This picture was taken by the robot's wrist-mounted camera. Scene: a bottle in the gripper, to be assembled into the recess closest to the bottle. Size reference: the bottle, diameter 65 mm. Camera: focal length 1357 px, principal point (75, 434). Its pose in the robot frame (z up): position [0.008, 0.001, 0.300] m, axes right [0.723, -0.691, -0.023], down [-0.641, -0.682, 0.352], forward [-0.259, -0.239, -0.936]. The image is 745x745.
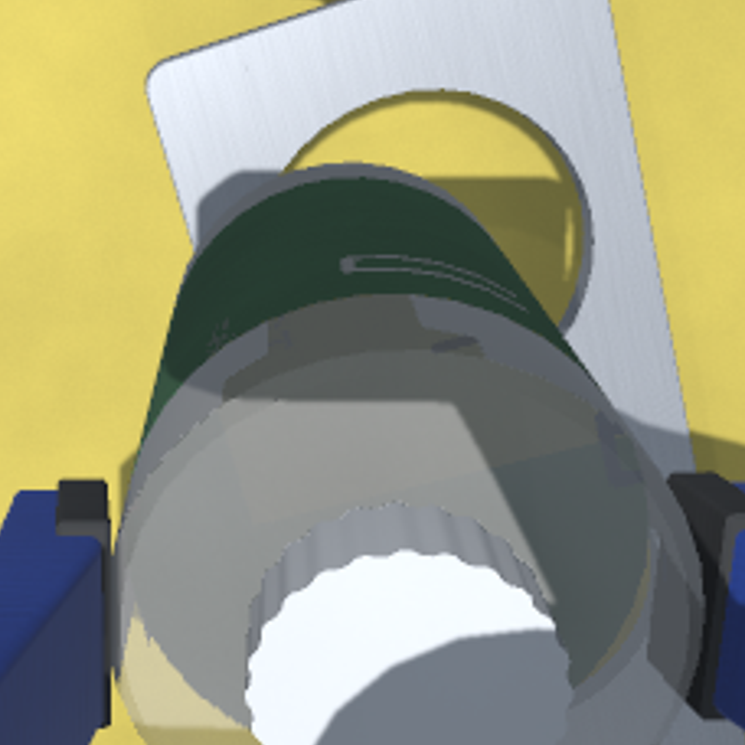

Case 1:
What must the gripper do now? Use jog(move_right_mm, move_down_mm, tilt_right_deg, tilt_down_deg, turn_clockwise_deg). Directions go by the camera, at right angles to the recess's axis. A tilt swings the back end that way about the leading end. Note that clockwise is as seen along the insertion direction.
jog(18.1, -9.2, 6, 0, 0)

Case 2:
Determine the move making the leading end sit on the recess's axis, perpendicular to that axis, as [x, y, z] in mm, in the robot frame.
[19.4, -5.8, 0.0]

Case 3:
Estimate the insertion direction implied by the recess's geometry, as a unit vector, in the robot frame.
[0.00, 0.00, -1.00]

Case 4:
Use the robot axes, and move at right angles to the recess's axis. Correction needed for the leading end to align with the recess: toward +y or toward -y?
-y
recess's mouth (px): (420, 263)
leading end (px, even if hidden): (340, 327)
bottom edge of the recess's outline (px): (406, 423)
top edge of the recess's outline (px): (436, 89)
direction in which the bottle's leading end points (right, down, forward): [0.13, -0.35, 0.93]
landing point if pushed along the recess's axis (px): (328, 307)
